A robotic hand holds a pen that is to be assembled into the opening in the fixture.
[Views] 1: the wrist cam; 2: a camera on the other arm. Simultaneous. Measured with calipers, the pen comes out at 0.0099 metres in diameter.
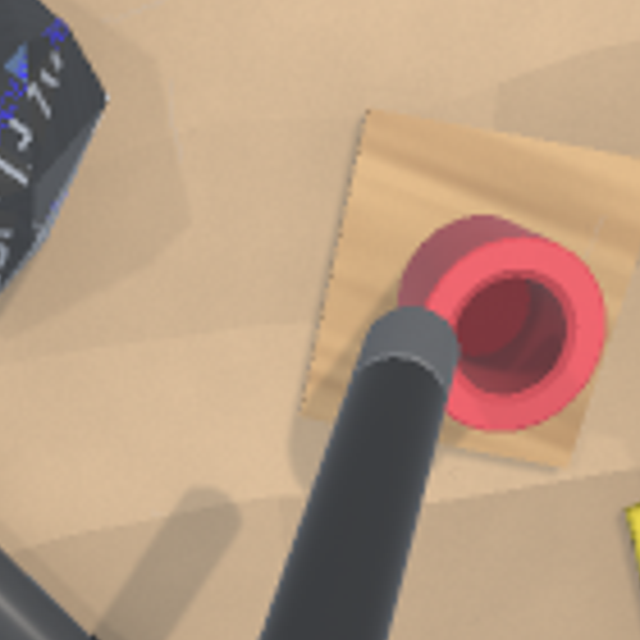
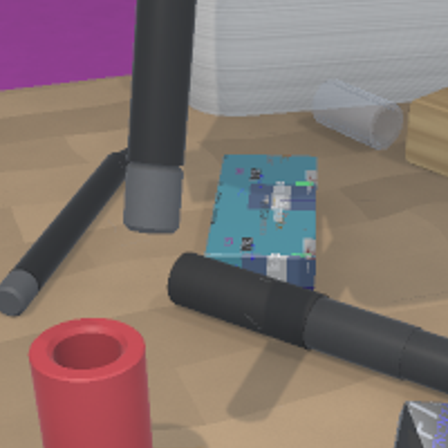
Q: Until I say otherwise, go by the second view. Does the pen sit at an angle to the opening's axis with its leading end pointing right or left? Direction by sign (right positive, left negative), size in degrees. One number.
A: -9
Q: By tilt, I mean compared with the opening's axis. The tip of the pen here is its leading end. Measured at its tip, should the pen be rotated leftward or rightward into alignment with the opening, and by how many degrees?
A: Rightward, 9°
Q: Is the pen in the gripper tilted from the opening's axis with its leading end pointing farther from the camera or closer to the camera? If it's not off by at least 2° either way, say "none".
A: closer
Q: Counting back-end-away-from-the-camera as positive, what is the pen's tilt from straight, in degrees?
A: 19 degrees
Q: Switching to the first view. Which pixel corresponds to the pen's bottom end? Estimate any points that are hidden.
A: (411, 348)
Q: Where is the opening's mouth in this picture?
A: (510, 338)
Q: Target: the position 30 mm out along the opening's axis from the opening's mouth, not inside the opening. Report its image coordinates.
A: (550, 381)
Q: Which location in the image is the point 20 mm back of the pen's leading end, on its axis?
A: (380, 449)
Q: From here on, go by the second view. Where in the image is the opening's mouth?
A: (87, 346)
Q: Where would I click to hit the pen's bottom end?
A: (150, 231)
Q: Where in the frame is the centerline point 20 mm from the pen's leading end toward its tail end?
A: (158, 113)
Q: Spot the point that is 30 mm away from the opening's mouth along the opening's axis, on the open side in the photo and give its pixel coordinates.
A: (69, 200)
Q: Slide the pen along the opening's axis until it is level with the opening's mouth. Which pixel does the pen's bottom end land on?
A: (158, 344)
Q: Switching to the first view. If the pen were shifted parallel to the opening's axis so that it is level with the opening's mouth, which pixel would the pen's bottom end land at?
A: (398, 318)
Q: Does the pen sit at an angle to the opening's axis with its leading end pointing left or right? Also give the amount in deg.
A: 10° right
